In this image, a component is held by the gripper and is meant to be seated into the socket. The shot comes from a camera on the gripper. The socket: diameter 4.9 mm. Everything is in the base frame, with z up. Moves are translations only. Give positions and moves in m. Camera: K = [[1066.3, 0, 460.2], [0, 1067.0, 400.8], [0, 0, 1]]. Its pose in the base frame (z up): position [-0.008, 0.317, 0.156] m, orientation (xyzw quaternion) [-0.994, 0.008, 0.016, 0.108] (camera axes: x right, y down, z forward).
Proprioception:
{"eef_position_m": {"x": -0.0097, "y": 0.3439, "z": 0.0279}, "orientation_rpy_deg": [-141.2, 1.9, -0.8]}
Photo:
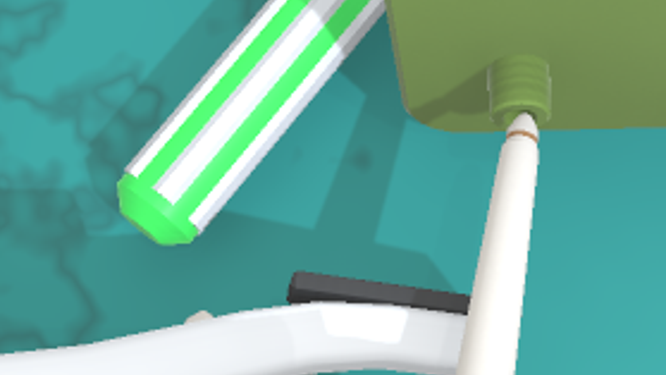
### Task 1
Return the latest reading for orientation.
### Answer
[-141.2, 1.9, -0.8]
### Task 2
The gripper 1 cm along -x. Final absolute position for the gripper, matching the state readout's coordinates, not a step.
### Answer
{"x": -0.0197, "y": 0.3439, "z": 0.0279}
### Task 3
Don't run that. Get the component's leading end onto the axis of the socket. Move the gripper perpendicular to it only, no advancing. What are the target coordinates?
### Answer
{"x": -0.0102, "y": 0.3439, "z": 0.0239}
